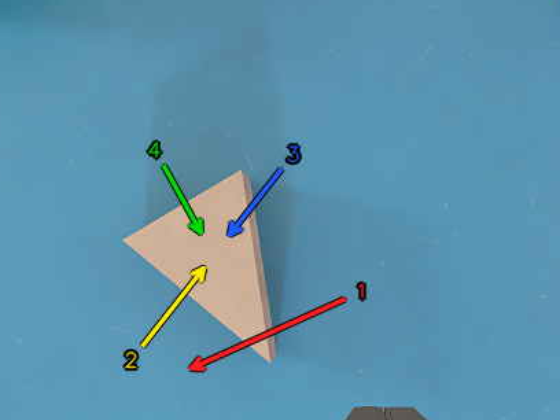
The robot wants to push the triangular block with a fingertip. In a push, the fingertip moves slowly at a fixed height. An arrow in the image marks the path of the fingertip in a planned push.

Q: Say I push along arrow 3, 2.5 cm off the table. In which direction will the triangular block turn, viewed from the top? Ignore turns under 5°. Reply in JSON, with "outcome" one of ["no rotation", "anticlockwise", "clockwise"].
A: {"outcome": "anticlockwise"}
